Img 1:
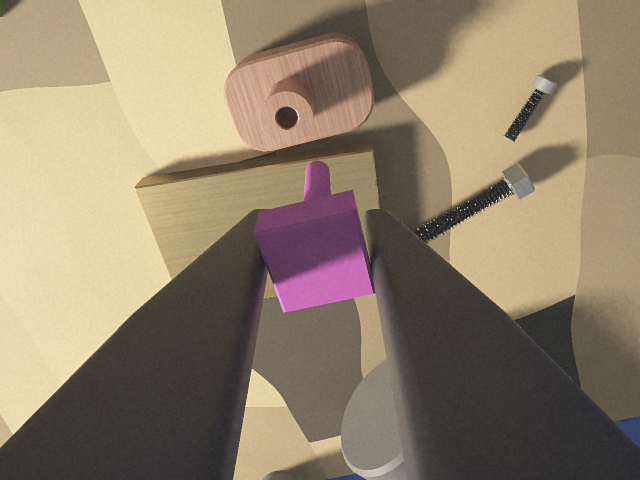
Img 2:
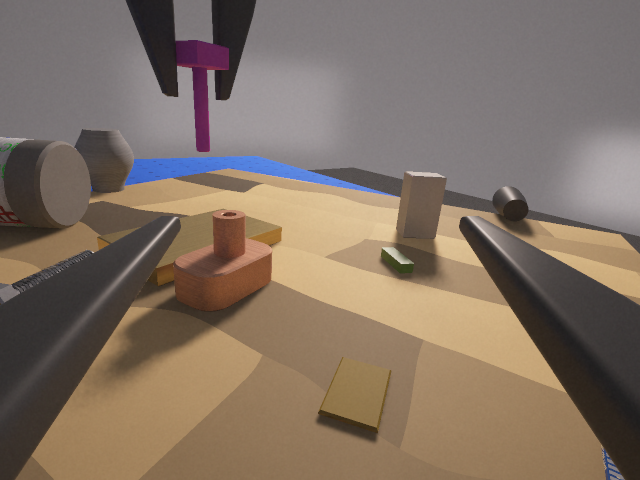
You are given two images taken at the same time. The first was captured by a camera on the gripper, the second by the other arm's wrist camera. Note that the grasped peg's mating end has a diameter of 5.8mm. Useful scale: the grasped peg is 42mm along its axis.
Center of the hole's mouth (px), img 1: (287, 117)
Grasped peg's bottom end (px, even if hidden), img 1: (317, 171)
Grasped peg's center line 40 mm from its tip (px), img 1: (317, 260)
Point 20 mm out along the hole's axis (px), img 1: (282, 139)
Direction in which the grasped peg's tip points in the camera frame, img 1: [0.00, -0.50, 0.87]
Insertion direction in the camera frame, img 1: [0.00, -0.50, 0.87]
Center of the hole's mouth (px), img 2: (229, 214)
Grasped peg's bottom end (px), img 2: (203, 151)
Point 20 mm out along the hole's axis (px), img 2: (228, 171)
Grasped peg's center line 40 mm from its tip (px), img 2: (198, 48)
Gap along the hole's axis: 28.7 mm
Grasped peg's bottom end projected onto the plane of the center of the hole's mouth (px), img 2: (206, 214)
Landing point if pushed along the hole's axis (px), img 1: (318, 135)

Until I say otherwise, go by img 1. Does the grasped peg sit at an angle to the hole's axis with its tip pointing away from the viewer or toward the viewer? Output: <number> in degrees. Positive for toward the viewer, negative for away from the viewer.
0

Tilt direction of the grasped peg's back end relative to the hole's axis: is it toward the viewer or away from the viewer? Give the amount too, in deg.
0°
